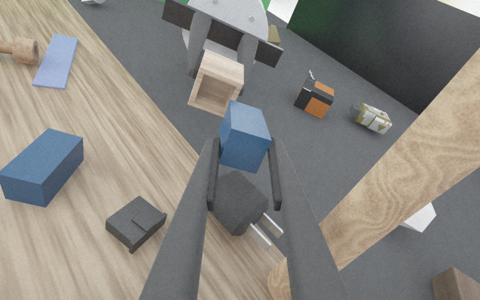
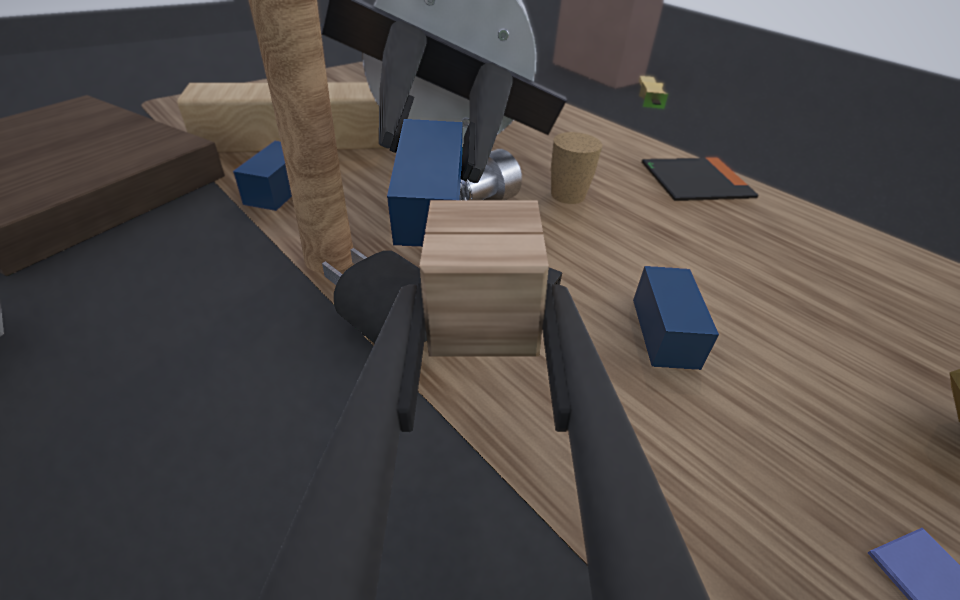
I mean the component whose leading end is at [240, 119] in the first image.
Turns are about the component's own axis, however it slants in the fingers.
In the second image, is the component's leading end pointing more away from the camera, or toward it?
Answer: Toward
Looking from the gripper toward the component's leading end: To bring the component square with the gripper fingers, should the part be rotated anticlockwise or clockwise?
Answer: Anticlockwise
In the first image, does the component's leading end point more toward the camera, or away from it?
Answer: Away
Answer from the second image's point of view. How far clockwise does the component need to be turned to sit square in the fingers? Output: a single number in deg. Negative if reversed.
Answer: 20
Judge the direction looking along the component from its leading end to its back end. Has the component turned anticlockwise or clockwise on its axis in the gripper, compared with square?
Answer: Anticlockwise
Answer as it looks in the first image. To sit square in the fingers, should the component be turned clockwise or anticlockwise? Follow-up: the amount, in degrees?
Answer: Anticlockwise, 20°
